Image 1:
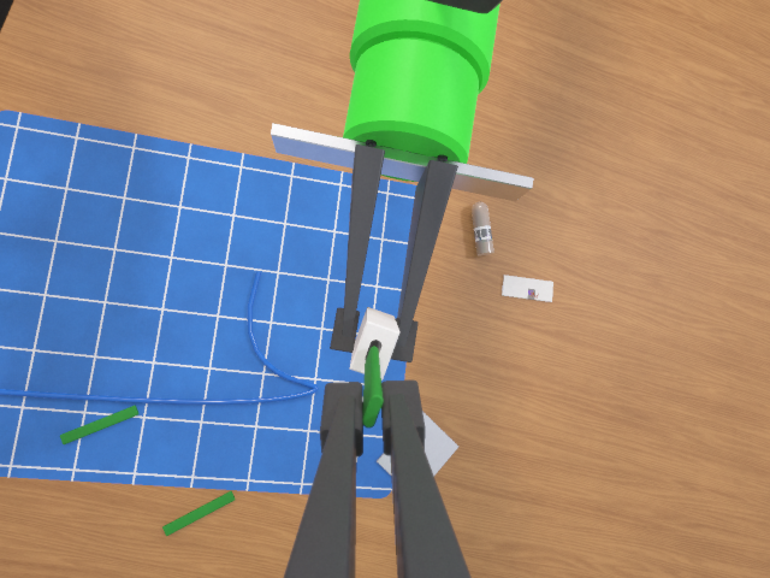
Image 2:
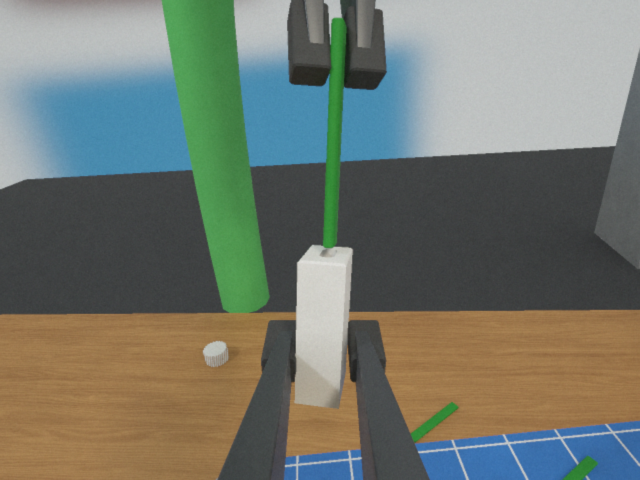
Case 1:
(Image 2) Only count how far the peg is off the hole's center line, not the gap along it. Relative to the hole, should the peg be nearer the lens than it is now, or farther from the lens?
Nearer
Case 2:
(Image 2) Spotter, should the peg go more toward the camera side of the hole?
Yes
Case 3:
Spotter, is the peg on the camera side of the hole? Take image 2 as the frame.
No
